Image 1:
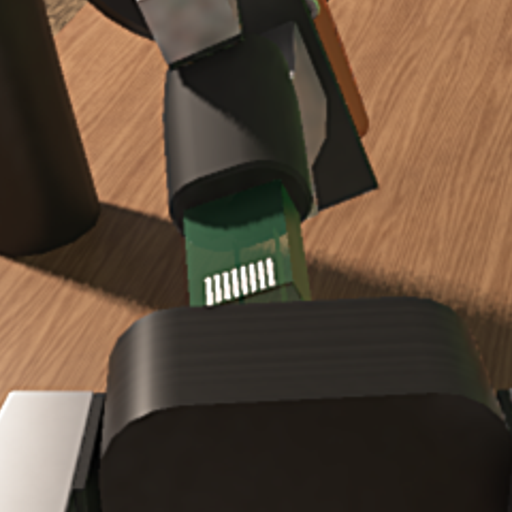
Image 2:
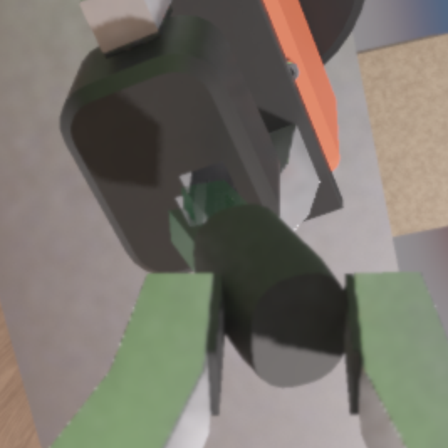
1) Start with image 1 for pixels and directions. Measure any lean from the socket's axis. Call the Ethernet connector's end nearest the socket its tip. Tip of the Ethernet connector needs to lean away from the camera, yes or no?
No

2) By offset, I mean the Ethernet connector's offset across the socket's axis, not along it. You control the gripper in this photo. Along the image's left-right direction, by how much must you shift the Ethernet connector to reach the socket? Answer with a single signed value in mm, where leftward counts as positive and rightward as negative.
+3.0 mm
